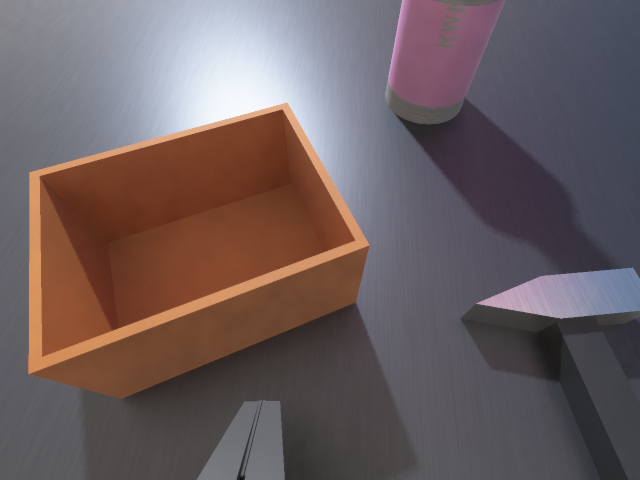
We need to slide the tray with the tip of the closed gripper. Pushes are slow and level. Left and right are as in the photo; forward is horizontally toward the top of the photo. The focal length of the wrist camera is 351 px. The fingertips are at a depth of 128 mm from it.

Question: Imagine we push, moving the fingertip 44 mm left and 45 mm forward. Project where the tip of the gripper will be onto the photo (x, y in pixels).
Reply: (170, 297)

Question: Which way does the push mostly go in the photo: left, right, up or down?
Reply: up

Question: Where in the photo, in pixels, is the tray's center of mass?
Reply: (211, 249)

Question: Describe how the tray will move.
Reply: It slides, and turns clockwise by about 20° (seen from above).
